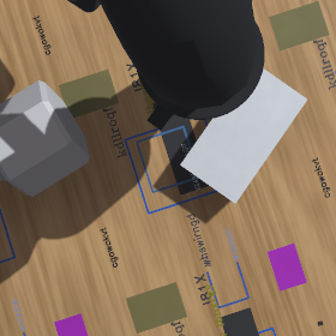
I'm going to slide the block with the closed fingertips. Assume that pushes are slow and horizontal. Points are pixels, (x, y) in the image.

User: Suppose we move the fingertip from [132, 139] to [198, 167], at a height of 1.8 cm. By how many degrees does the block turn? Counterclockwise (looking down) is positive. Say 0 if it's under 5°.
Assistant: 22

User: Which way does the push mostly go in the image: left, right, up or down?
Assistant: right
